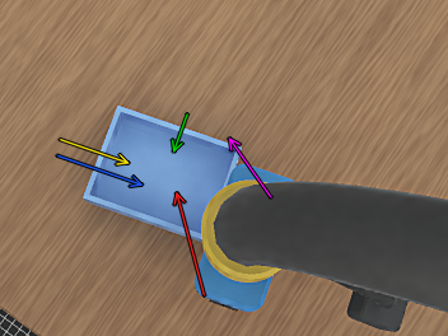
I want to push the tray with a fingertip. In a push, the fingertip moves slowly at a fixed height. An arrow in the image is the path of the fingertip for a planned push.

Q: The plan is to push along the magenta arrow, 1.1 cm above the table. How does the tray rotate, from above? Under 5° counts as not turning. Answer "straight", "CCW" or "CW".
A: CCW
